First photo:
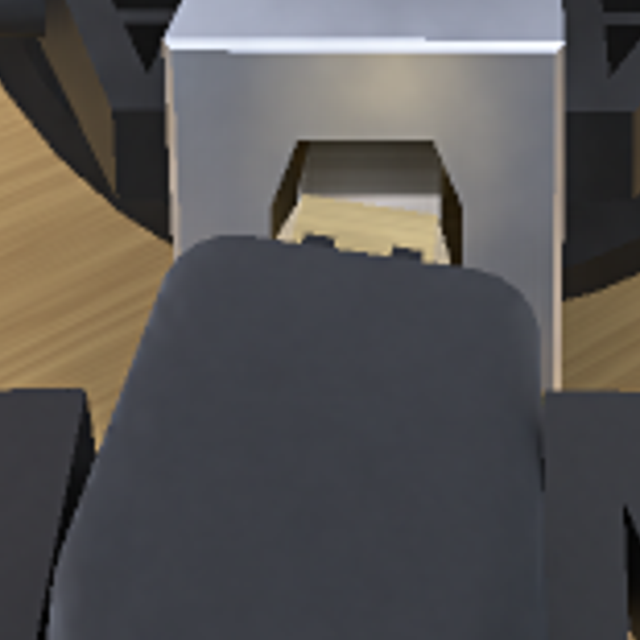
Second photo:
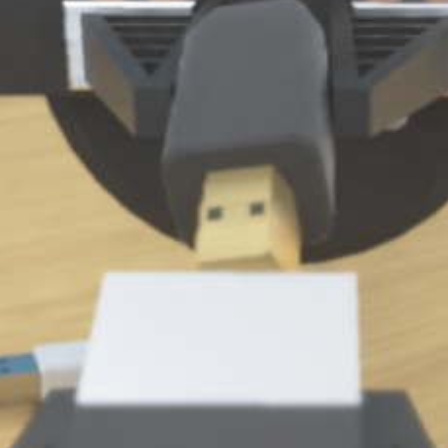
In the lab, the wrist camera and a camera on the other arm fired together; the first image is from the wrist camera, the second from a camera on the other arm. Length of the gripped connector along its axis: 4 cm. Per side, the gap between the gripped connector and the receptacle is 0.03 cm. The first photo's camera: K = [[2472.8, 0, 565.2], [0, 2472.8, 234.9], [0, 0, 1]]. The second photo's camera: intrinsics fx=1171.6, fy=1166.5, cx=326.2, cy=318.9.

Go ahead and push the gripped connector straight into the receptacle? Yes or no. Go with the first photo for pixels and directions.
No. Turn the gripped connector 9 degrees counterclockwise, as seen from its tail end. Then push it straight in.
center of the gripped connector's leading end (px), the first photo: [358, 283]
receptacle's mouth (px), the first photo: [367, 224]
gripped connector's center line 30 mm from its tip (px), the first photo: [299, 635]
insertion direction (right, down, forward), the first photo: [-0.02, -0.34, 0.94]
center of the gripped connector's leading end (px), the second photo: [240, 290]
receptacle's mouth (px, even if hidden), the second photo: [236, 355]
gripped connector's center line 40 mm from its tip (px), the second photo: [261, 44]
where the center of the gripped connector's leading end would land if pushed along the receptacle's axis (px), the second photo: [235, 355]
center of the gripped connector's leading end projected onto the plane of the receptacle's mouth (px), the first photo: [368, 223]

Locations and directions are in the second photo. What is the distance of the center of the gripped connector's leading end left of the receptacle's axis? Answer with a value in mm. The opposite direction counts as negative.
0.1

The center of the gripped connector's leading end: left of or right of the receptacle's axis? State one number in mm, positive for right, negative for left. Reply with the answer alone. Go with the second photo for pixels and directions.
-0.1
